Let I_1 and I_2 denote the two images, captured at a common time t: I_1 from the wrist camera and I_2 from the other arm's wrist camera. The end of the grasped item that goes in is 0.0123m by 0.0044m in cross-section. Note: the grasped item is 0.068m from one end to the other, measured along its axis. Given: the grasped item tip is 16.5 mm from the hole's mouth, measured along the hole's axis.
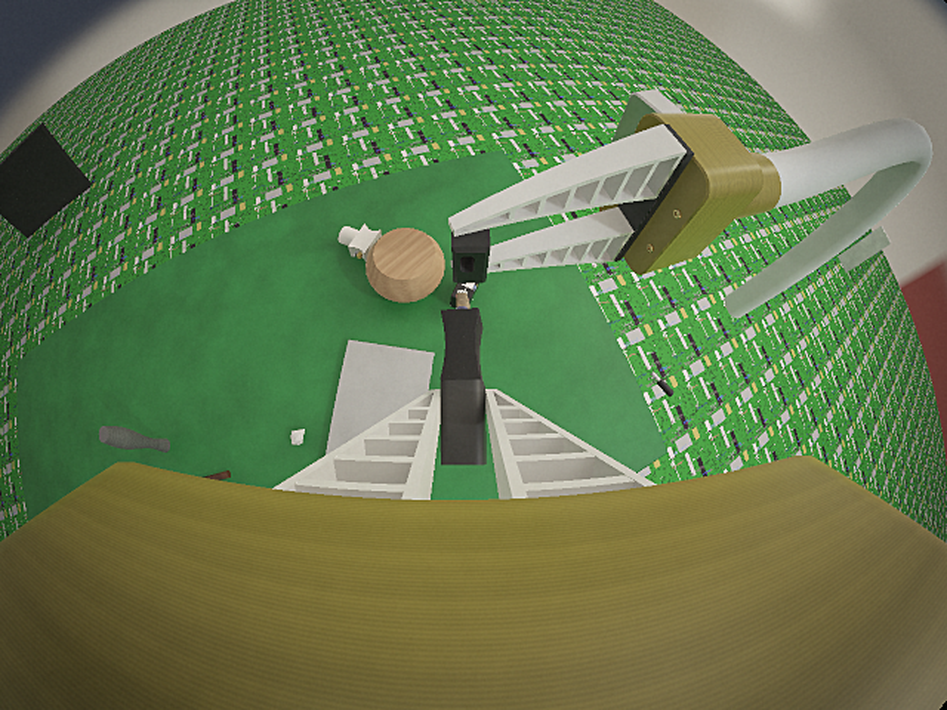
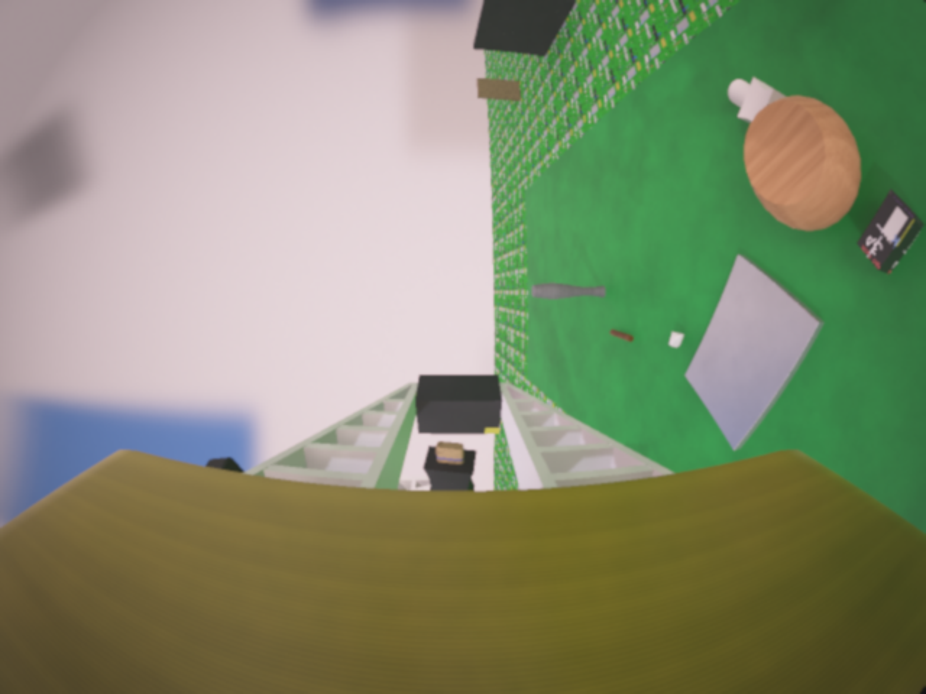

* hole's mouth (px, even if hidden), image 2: x=449, y=421
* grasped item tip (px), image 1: x=463, y=298

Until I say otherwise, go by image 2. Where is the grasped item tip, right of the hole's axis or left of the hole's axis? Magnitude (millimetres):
right, 0.1 mm
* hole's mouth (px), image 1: x=467, y=264
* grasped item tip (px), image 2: x=450, y=445

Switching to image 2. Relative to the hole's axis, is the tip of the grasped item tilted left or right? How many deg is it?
0 deg
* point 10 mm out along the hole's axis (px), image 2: x=449, y=438
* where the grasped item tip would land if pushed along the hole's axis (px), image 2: x=449, y=418
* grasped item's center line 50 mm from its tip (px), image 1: x=464, y=418
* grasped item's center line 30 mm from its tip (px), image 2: x=451, y=485
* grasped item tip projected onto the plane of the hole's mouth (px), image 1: x=462, y=264
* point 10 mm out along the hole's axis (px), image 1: x=467, y=284
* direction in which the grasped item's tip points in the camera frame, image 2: [0.00, -0.86, -0.51]

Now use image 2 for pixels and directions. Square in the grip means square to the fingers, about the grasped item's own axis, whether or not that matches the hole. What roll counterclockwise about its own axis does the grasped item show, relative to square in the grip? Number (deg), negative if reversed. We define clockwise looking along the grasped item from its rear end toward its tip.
7
